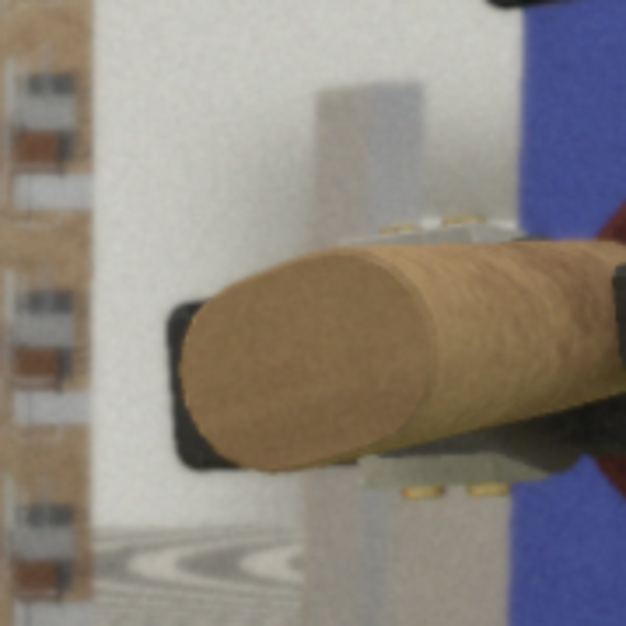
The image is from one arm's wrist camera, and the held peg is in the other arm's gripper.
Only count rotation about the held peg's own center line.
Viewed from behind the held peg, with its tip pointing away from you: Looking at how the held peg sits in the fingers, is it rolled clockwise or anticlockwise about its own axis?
clockwise
